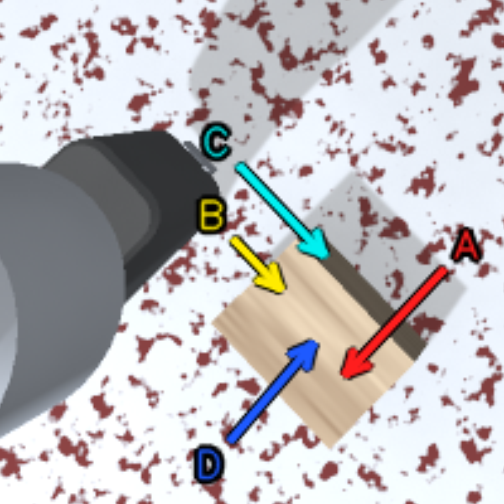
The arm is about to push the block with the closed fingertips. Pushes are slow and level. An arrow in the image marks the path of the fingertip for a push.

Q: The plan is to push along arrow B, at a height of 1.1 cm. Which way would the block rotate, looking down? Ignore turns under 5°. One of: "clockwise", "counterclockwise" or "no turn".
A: no turn
